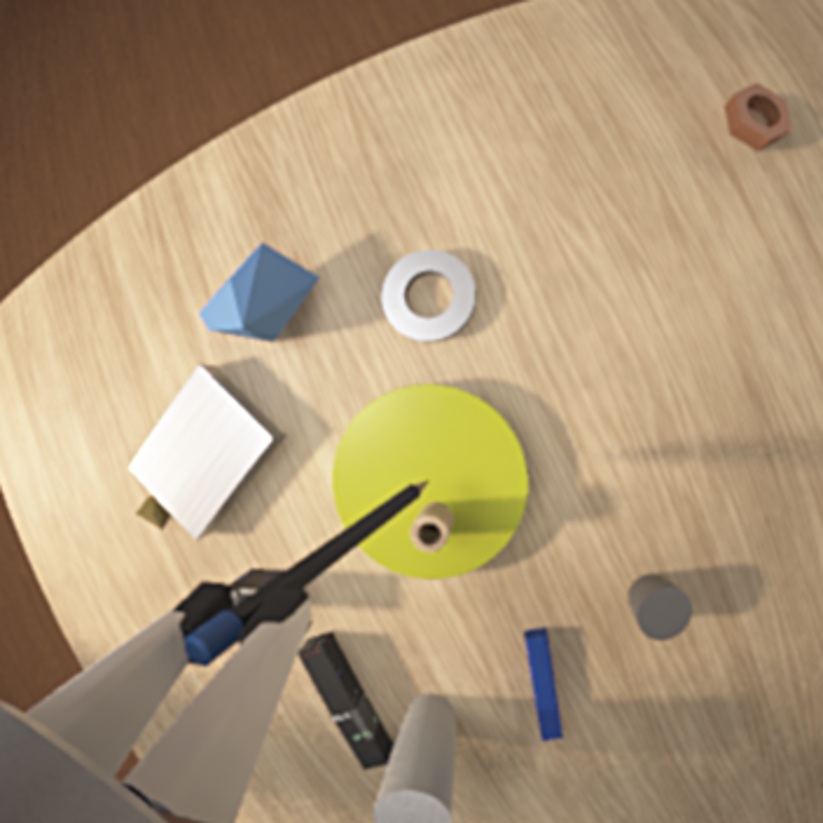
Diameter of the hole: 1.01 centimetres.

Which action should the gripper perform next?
Swing the held pencil's back end 14° right and 7° toward the top of the picture, pivoting on its leading end. Shift the held pencil 2.2 cm toward the bottom of the picture. Then push it straight in.

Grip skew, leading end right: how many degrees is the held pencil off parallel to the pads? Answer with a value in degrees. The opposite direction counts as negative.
14
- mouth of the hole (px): (429, 533)
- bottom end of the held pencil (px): (427, 481)
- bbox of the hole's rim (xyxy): [417, 521, 441, 545]
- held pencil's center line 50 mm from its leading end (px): (375, 519)
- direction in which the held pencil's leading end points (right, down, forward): [0.22, -0.18, 0.96]
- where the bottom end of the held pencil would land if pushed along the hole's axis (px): (428, 481)
